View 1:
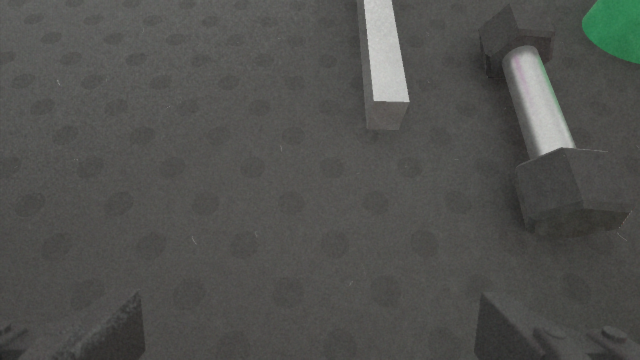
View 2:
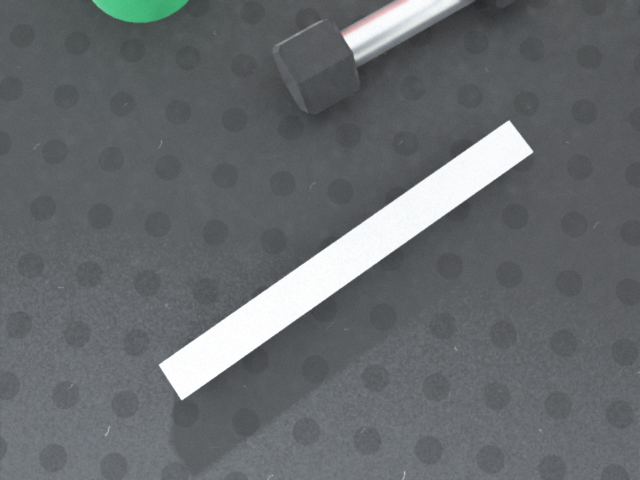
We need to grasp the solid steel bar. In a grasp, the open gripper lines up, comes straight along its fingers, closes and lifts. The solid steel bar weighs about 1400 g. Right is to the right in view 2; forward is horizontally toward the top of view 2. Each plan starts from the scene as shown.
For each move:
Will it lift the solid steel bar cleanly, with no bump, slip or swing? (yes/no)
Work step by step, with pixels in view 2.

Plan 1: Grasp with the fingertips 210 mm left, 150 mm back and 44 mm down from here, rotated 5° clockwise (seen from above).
Open fingertips: (356, 244) and (455, 406)
Their height above the table: 23 mm
Way in: a finger hits the solid steel bar at (386, 225).
Answer: no

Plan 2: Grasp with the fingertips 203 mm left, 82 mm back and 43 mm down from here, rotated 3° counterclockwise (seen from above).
Open fingertips: (358, 140) and (474, 282)
Their height above the table: 24 mm
Way in: clear.
The fingers overlap it by 16 mm from their tips.
Width at the pads: 24 mm
Once gripped, the pads press on it head-on.
Weight: about 1400 g
Center of mass: (348, 257)
That's more twist than the pads can resist.
Answer: no
